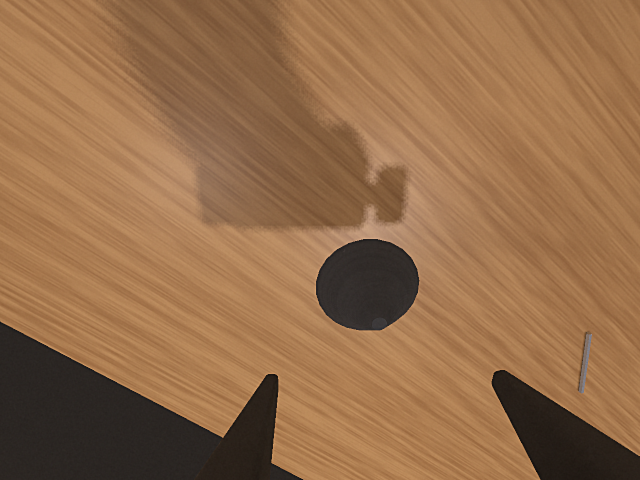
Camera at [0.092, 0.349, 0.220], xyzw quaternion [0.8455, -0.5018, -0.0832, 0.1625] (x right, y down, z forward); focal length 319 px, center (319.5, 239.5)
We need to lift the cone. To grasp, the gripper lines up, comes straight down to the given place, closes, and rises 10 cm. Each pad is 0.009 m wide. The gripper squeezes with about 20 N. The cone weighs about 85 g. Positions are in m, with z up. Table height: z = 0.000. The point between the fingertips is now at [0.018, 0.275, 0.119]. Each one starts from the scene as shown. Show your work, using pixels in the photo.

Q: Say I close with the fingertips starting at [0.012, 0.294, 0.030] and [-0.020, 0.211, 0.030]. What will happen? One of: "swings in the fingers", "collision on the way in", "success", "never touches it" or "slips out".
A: Open fingertips: [328, 272] and [403, 353]
Their height above the table: 0.030 m
Way in: clear.
The fingers overlap it by 0.018 m from their tips.
They meet a corner or a slope.
That's too steep for friction to hold.
Answer: slips out

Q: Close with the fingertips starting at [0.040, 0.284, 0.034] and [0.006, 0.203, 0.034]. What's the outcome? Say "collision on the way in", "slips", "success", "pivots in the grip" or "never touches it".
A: Open fingertips: [364, 247] and [435, 336]
Their height above the table: 0.034 m
Way in: clear.
Between the pads: nothing. They close 0.003 m to the side of it.
Answer: never touches it
